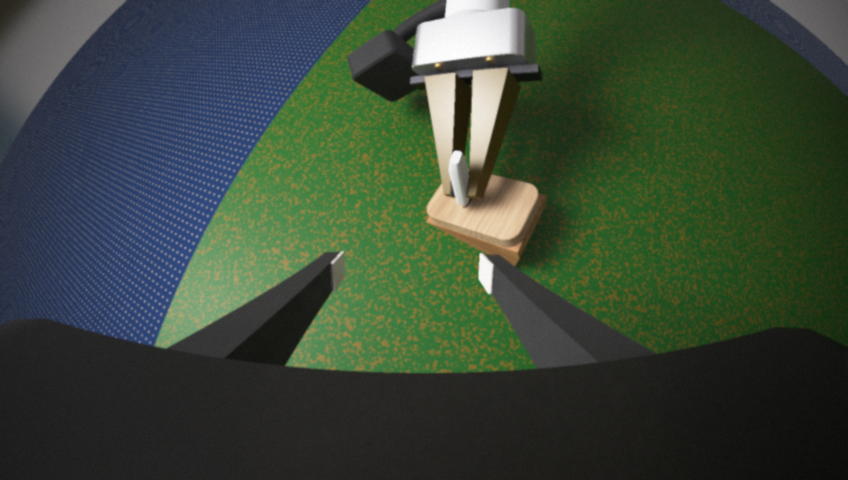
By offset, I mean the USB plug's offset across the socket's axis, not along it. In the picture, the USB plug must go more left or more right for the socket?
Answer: More right
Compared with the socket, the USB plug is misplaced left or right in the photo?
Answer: Left
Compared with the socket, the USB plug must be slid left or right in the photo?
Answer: Right
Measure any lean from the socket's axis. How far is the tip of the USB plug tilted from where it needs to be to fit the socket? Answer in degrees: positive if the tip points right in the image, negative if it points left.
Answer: -7°
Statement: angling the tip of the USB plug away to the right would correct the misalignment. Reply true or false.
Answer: true
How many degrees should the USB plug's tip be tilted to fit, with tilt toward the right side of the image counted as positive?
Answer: 7°
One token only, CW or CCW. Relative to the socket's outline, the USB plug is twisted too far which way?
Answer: CCW
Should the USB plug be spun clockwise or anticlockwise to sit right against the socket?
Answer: clockwise
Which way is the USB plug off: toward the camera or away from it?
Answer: Toward the camera, 2.8 mm.
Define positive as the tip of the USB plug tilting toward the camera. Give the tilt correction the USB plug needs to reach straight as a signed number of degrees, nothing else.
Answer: 8
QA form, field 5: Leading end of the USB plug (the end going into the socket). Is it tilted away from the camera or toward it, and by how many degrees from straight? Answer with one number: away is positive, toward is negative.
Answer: 8°
